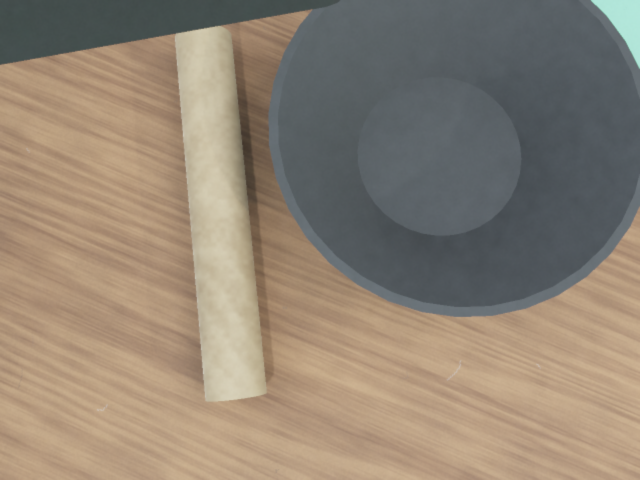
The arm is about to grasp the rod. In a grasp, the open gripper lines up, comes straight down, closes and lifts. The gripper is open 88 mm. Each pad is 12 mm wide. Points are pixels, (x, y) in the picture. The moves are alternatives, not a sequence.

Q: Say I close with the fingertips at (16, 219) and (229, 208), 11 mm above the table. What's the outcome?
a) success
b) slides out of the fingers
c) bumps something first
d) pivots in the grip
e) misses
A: c

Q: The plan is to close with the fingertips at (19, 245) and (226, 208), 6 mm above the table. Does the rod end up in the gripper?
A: No
